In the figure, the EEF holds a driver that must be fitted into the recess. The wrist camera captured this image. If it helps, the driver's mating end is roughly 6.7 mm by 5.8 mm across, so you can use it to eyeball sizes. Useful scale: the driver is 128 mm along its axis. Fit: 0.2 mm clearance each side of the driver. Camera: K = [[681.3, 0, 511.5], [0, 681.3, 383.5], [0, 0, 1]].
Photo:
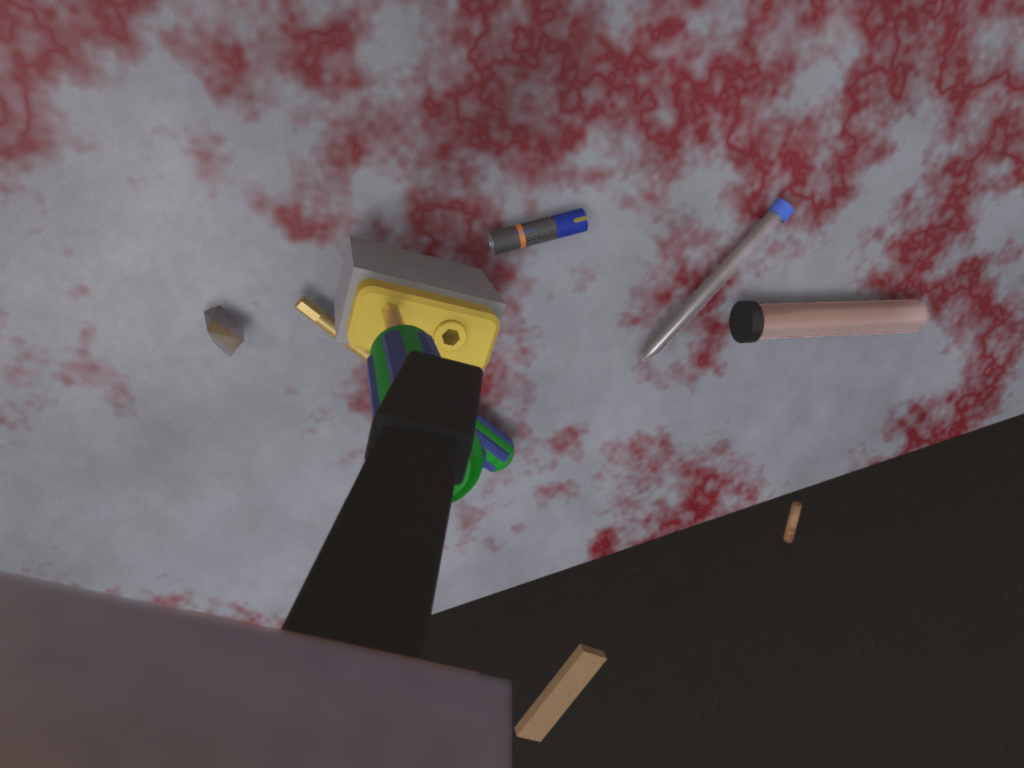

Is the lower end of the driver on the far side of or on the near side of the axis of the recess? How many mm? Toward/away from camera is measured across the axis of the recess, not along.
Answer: Near side, 18.1 mm

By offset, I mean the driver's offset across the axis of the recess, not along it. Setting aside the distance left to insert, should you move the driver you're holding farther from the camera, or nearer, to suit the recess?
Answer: Farther

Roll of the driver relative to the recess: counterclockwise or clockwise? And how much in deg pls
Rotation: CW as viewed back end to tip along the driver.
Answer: Counterclockwise, 2°

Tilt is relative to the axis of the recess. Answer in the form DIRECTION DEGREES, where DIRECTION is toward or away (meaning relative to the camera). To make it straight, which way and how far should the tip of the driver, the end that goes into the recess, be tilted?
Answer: toward 6

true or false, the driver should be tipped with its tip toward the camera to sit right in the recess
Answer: true

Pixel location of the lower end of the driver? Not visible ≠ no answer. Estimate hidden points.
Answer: (390, 311)

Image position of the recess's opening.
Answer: (451, 337)

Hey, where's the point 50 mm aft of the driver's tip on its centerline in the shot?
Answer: (401, 350)

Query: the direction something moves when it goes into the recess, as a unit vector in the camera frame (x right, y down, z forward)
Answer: [-0.24, -0.43, 0.87]

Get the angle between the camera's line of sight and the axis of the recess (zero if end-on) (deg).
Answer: 23°

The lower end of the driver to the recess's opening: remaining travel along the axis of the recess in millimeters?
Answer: 1.9 mm

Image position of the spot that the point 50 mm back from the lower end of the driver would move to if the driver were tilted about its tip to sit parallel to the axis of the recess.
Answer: (405, 367)

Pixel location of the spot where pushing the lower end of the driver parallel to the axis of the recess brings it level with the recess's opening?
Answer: (390, 309)

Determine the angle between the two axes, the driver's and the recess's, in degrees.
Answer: 6°
